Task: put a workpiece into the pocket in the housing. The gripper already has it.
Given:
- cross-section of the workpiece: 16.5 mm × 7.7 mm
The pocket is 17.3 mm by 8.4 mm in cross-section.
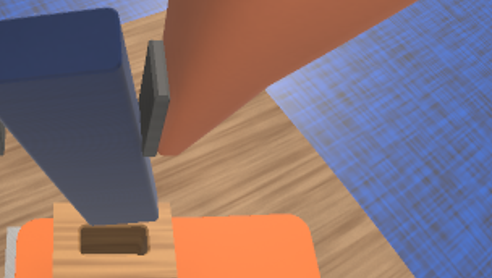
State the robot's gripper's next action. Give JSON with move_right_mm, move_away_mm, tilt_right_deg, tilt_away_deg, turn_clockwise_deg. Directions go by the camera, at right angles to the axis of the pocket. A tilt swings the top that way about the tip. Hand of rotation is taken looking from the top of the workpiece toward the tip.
{"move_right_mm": -0.8, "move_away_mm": 0.0, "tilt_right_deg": 8, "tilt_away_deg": 20, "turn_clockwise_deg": 0}
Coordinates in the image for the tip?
(122, 207)
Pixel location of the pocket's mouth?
(113, 240)
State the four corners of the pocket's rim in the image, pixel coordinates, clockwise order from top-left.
(79, 225), (146, 225), (148, 254), (80, 255)
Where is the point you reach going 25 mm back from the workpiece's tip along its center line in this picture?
(109, 181)
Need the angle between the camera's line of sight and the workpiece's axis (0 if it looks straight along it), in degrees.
13 deg
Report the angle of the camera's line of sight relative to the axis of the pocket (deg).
27 deg
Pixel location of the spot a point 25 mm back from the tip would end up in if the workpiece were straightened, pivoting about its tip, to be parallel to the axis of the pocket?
(132, 144)
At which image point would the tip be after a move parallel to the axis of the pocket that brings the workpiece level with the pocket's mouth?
(117, 240)
